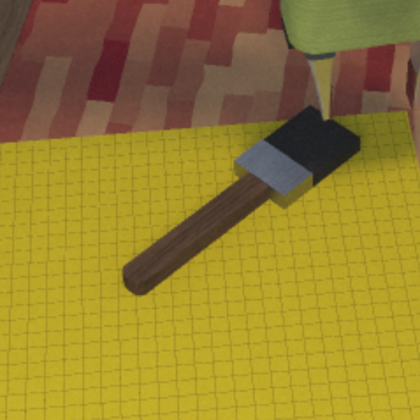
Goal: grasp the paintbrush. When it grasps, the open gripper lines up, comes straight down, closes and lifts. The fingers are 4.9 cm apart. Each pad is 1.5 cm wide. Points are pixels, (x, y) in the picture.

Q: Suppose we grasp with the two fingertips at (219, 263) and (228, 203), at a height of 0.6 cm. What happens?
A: A finger hits the paintbrush on the way in.
